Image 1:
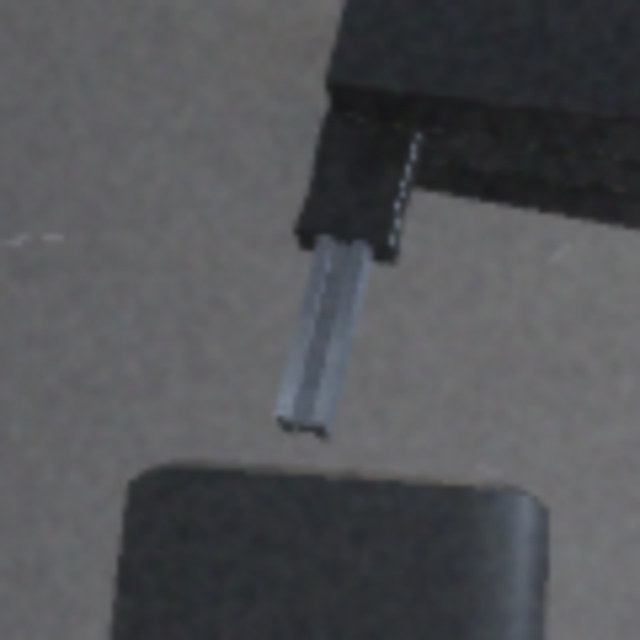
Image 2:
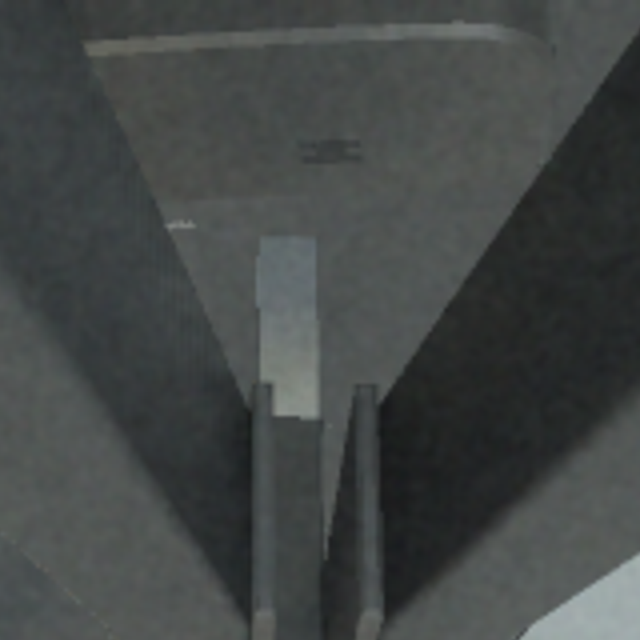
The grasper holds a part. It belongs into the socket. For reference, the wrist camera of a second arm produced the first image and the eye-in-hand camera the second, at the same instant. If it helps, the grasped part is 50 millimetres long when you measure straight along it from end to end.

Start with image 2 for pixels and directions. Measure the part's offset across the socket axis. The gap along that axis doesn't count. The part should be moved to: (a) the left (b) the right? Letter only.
b
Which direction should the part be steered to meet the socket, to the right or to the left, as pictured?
It should be steered to the right.
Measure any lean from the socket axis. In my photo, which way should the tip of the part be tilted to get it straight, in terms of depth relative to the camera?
Toward the camera
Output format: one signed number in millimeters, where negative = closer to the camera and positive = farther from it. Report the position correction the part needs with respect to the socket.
1.7
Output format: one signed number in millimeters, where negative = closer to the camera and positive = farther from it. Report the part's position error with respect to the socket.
-1.7
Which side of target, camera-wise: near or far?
Near.
